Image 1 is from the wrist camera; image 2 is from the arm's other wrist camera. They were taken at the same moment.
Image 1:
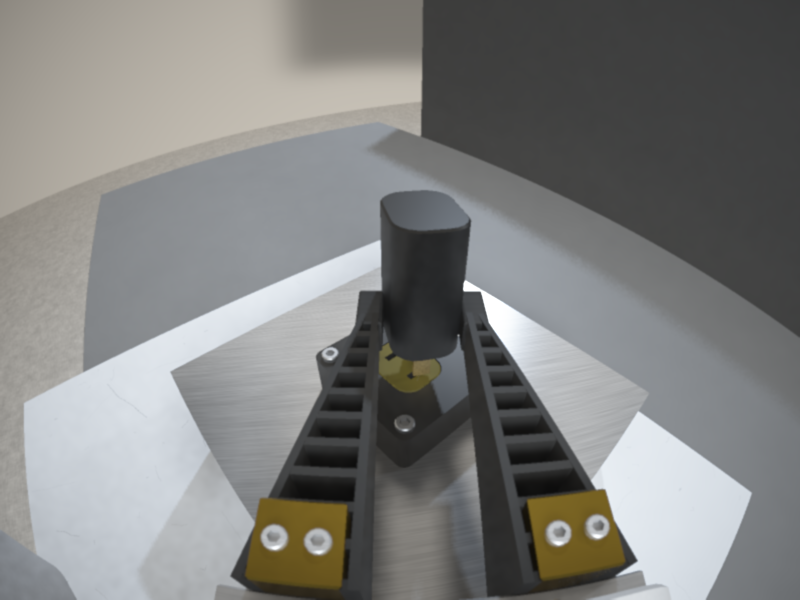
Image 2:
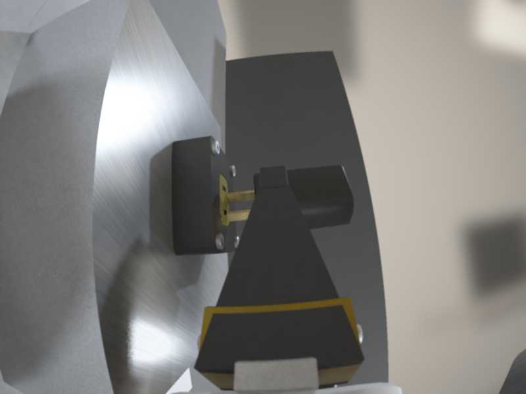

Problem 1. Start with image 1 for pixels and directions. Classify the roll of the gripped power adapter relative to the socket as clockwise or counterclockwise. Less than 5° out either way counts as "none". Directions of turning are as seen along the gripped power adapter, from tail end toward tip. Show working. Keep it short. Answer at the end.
Across its tip, its midline runs from (408, 363) to (424, 361)
Matched to the socket, that would run from (410, 366) to (422, 358)
So it's rolled about 30° clockwise
Final answer: clockwise
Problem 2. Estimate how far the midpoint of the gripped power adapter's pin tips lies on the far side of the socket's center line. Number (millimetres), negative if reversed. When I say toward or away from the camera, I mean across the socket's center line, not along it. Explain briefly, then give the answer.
Image 1: tip at (416, 362), socket at (404, 363)
Image 2: tip at (227, 207), socket at (224, 200)
Let g be the gap along the axis, d the offset away from image 1's camera, and s the offset to the right in image 1
s ≈ 4.8 mm
In image 1 it looks 0.5 mm out along the axis: 0.68 g + 0.73 d - 0.02 s = 0.5
In image 2 it looks 1.1 mm out along the axis: 0.98 g + 0.17 d + 0.12 s = 1.1
Solving: g = 0.5 mm, d = 0.4 mm
Final answer: 0.4
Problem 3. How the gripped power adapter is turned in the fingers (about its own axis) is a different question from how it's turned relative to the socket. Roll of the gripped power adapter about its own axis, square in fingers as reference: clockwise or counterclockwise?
counterclockwise
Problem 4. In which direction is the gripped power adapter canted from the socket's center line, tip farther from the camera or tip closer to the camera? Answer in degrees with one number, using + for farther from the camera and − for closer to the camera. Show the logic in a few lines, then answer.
If it were straight, the gripped power adapter would be seen about 43° from end-on
It's seen about 46° from end-on
Its tail end leans 46 - 43 = 3° farther from the camera, so its tip points closer to the camera
Final answer: -3
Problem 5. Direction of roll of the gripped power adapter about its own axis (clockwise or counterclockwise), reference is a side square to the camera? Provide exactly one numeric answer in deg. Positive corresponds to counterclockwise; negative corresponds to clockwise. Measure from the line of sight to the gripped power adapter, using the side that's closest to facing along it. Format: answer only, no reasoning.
16
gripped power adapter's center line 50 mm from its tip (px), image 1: (422, 246)
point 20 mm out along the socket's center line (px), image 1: (404, 324)
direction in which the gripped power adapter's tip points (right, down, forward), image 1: [-0.01, 0.82, 0.58]
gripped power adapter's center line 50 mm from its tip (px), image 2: (321, 196)
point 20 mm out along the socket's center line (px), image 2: (262, 196)
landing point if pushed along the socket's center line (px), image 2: (226, 207)
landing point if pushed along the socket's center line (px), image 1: (416, 363)
